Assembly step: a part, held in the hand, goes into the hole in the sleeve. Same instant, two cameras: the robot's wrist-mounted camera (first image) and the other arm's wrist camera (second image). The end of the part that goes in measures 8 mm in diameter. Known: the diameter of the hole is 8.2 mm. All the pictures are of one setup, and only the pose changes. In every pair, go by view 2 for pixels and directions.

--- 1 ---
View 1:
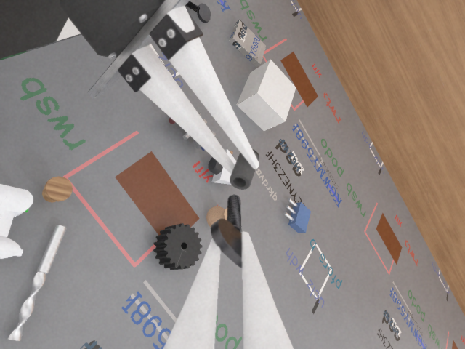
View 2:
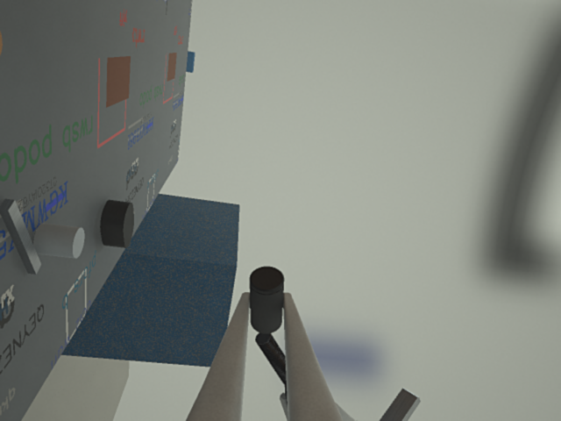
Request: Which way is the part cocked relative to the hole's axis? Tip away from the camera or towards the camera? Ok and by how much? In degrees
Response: Away, 4 deg

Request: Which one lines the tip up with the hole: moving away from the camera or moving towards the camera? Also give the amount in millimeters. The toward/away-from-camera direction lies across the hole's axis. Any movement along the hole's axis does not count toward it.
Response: Towards, 2 mm

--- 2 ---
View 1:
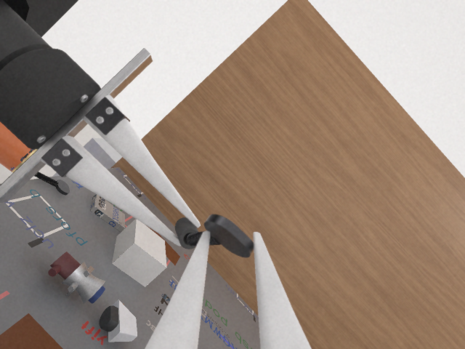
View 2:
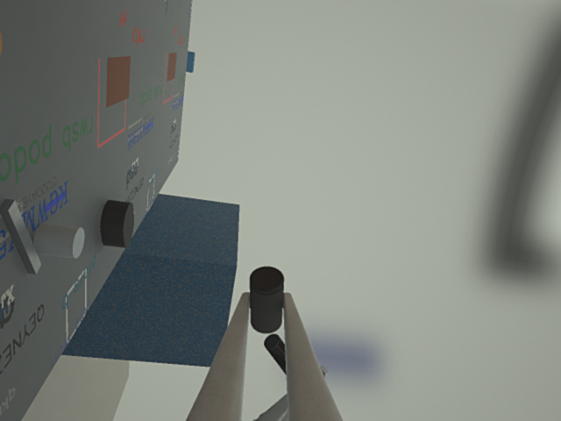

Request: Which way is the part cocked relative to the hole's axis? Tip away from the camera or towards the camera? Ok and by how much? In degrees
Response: Away, 1 deg

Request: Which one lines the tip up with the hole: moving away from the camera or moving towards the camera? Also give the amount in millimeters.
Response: Away, 2 mm

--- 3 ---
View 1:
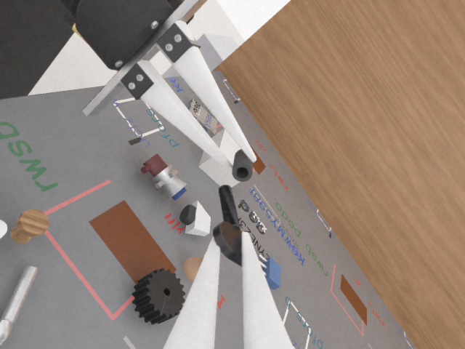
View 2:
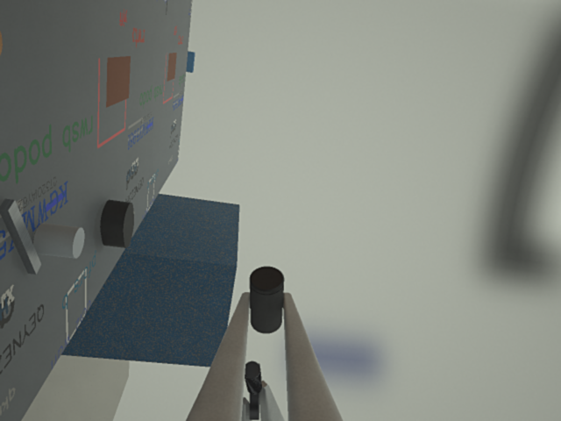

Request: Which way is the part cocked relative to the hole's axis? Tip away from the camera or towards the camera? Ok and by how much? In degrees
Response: Towards, 17 deg

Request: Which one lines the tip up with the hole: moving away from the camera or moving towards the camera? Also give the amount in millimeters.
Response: Away, 7 mm

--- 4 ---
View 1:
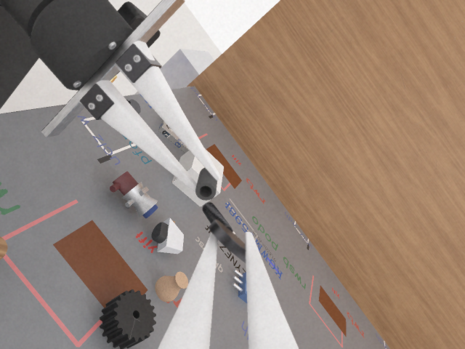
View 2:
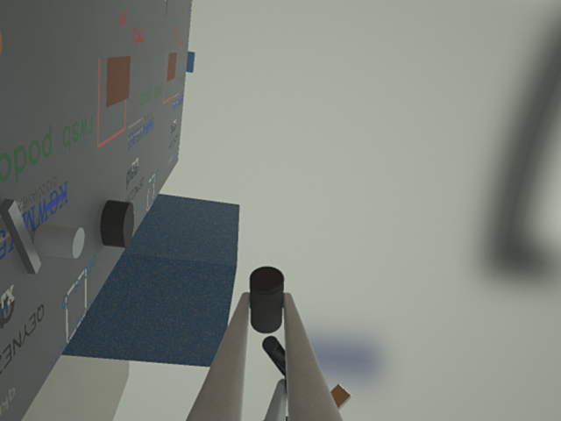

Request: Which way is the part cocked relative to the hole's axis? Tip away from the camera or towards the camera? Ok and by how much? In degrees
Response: Towards, 11 deg

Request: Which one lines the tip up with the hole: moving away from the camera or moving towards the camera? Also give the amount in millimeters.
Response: Towards, 3 mm

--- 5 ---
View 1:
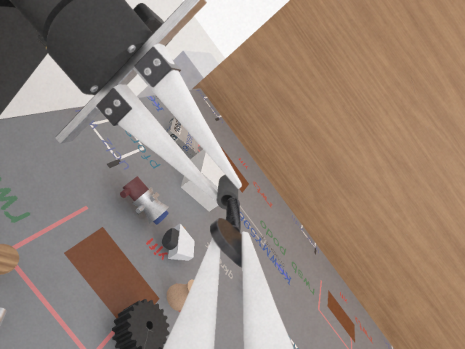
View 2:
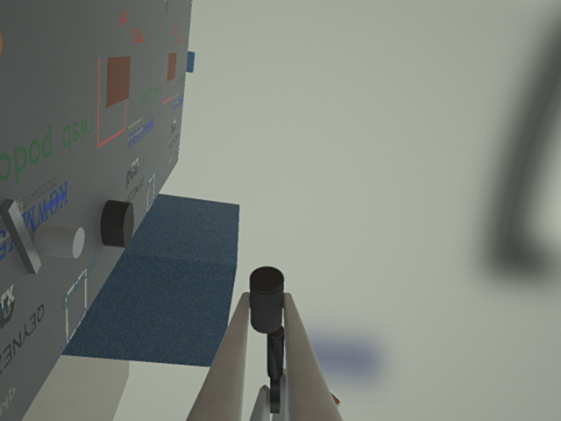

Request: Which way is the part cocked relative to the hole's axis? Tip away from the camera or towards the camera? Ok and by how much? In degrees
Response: 0 deg

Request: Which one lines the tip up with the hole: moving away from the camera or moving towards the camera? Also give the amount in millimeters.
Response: Towards, 1 mm

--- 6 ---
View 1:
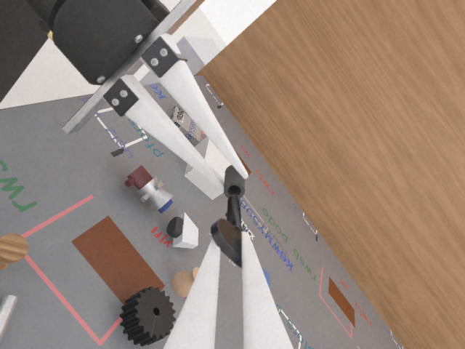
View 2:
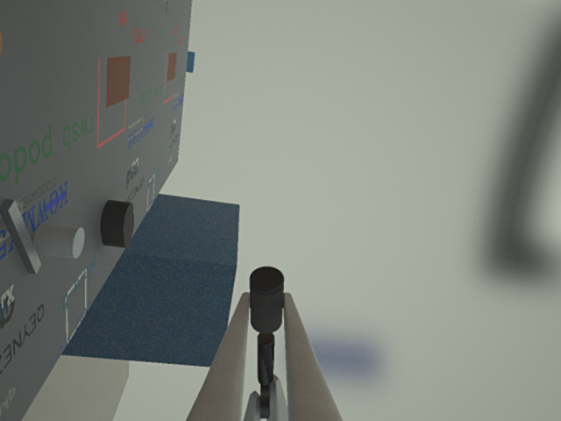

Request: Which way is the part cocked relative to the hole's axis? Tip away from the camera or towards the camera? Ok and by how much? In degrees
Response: 0 deg

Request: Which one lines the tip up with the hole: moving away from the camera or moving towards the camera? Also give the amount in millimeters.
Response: 0 mm
